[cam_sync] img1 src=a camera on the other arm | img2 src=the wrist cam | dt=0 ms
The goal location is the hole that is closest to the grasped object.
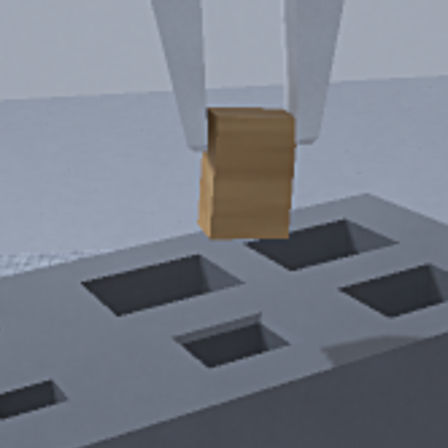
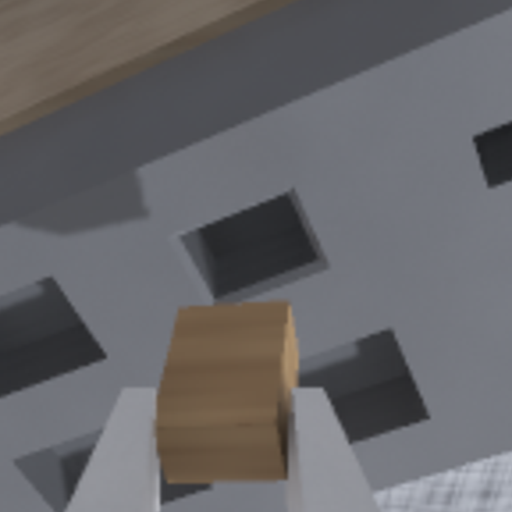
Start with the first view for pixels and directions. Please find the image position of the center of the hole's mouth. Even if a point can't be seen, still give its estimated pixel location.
(236, 339)
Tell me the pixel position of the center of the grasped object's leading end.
(242, 231)
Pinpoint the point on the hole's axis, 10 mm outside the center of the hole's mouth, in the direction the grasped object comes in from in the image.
(234, 295)
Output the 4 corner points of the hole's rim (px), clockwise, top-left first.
(180, 338), (259, 316), (294, 340), (211, 364)
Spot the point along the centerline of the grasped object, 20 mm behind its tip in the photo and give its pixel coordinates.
(249, 135)
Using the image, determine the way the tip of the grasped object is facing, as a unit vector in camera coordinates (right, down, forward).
[-0.06, 0.97, 0.22]
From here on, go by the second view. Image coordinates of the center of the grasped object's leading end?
(239, 332)
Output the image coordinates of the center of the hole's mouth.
(249, 252)
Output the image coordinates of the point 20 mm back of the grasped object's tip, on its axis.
(223, 428)
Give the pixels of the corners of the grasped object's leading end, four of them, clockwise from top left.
(178, 307), (289, 299), (298, 356), (193, 362)
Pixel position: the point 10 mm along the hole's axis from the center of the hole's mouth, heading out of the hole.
(251, 286)
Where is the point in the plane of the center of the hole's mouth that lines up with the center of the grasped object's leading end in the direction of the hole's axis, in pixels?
(237, 240)
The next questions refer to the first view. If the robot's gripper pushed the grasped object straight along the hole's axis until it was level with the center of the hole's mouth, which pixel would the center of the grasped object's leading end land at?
(247, 343)
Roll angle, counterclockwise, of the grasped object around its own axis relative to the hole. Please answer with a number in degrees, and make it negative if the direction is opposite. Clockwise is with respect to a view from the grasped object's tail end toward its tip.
-15
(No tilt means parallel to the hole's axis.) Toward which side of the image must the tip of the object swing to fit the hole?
Right
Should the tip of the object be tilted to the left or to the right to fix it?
The tip should be tilted to the right.
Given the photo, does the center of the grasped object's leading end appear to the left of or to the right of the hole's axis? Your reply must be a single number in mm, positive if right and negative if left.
2.2
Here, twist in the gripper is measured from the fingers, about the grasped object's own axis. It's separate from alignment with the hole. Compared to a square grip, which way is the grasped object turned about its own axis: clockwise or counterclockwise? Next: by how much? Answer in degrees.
Counterclockwise, 10°
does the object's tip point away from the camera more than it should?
no
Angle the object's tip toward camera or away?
away
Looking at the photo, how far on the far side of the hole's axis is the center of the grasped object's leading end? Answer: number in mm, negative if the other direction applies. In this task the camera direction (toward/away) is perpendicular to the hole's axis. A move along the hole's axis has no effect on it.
-2.2
